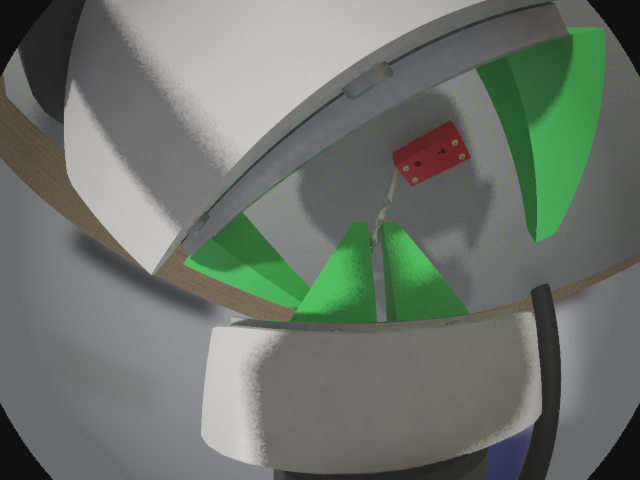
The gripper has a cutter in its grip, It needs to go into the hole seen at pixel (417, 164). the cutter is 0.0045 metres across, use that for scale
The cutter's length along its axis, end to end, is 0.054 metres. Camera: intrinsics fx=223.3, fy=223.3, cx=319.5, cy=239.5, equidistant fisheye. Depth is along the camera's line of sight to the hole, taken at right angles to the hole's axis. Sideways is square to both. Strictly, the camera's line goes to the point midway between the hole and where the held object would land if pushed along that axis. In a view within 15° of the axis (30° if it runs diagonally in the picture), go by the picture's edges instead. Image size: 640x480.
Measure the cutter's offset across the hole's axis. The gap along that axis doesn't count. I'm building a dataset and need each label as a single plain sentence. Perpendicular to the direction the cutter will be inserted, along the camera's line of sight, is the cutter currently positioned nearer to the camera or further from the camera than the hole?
It is positioned nearer to the camera.
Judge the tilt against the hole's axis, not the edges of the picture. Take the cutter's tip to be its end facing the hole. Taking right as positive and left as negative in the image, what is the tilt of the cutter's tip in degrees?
15°
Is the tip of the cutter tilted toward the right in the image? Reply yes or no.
yes
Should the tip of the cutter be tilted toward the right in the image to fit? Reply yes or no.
no
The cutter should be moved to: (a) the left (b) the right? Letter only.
b
